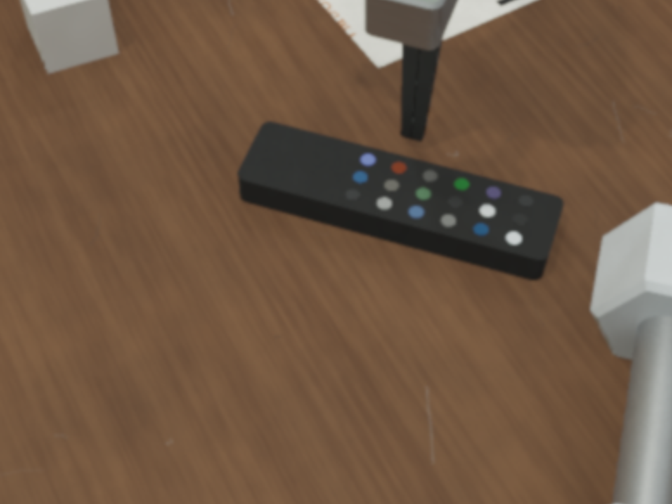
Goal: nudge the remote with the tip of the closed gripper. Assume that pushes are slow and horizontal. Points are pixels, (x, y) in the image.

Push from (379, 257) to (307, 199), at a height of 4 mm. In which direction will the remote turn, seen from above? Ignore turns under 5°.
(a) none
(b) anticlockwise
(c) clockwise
c
